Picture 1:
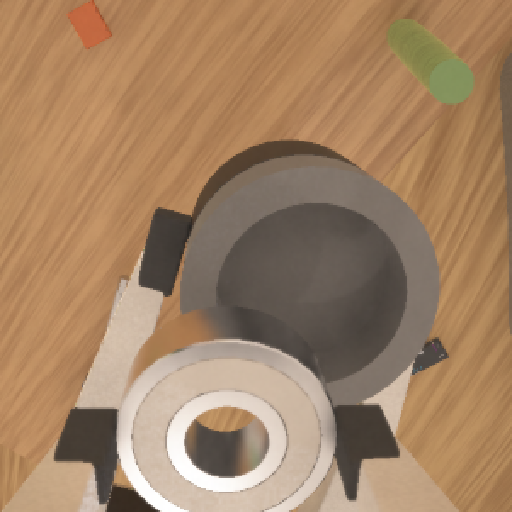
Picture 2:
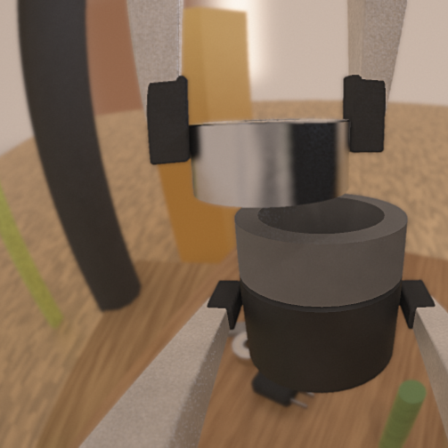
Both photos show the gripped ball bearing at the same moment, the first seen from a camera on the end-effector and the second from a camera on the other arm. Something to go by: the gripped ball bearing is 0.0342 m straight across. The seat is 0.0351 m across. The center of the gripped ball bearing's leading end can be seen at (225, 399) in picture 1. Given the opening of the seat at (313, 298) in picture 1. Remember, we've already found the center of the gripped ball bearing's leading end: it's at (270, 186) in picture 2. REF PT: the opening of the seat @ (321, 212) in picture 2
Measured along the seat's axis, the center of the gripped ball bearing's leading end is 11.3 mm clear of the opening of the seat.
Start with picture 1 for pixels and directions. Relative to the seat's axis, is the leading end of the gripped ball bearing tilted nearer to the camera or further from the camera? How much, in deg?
0.4° further

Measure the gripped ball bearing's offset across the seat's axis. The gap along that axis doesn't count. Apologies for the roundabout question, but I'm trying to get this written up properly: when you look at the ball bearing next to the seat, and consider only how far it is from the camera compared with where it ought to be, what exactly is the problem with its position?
It's too far from the camera

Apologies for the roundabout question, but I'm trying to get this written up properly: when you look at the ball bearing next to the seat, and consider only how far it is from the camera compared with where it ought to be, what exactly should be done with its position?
Move it closer to the camera

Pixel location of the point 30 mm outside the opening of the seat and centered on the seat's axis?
(341, 370)

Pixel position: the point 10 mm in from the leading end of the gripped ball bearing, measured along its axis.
(226, 428)

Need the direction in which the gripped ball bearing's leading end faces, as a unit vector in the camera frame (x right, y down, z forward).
[-0.01, -0.30, 0.95]

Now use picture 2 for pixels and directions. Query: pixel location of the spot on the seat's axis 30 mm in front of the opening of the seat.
(321, 102)

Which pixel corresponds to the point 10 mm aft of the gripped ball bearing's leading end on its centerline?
(269, 141)

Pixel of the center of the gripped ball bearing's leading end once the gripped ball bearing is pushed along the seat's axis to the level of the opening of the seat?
(272, 234)

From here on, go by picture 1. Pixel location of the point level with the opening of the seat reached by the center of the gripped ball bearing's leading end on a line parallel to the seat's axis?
(224, 370)

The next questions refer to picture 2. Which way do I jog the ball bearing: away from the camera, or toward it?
away

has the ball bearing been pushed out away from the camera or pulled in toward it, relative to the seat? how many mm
pulled in toward the camera, 17.6 mm
